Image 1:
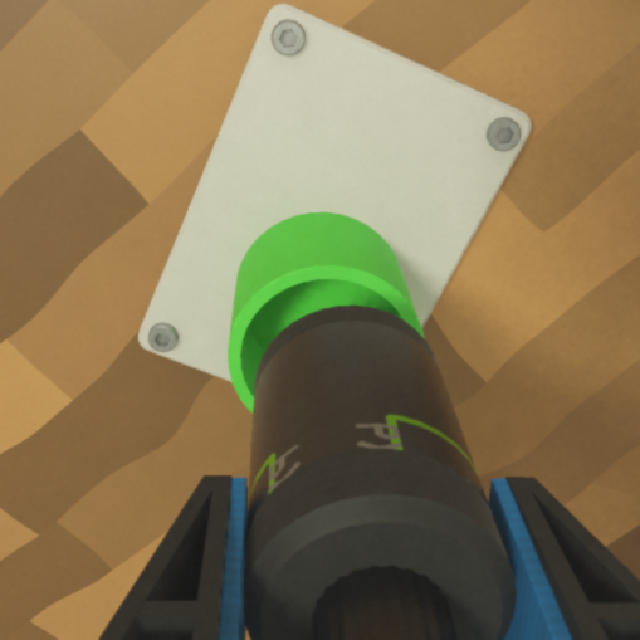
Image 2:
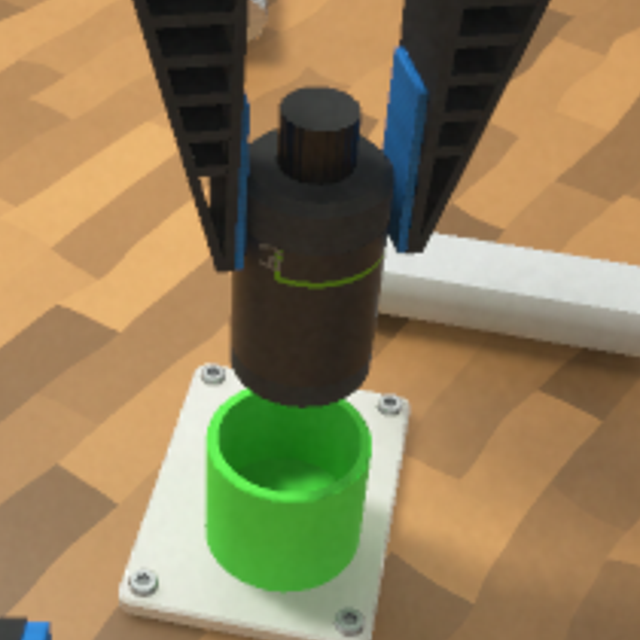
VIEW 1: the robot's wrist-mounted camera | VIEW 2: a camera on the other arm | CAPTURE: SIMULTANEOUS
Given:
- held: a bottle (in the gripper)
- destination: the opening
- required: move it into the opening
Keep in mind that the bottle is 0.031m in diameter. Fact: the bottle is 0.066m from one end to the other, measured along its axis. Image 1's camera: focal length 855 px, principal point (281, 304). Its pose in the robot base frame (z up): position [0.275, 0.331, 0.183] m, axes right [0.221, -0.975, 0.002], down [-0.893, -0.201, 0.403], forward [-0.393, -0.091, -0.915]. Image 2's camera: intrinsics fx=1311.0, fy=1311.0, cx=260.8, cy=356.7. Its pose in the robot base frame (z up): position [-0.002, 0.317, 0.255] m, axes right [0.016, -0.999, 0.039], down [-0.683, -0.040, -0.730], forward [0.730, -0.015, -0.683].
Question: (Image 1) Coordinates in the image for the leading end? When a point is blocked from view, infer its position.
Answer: (346, 384)
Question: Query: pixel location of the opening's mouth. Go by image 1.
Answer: (326, 358)
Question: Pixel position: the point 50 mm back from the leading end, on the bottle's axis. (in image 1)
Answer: (377, 595)
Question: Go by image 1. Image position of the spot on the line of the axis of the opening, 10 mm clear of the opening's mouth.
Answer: (329, 384)
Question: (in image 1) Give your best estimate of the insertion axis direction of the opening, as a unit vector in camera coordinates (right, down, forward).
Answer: [0.00, -0.40, 0.92]
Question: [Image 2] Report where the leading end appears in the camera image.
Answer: (299, 364)
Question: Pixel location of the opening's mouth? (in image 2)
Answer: (289, 438)
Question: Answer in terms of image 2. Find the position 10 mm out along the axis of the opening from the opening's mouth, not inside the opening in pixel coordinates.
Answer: (291, 407)
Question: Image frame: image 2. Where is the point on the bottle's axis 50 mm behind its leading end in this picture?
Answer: (314, 177)
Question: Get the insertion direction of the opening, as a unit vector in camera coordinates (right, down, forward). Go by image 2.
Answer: [-0.04, 0.73, 0.68]
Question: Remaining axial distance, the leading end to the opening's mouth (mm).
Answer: 18.4 mm
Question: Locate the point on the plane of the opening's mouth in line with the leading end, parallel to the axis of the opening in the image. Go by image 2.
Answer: (294, 422)
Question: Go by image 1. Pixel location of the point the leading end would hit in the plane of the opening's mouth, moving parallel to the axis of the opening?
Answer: (339, 336)
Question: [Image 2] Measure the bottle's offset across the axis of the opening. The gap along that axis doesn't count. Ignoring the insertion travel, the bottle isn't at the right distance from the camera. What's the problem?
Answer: It's too far from the camera.
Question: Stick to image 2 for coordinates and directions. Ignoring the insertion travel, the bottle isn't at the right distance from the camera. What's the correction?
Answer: Bring it closer to the camera.
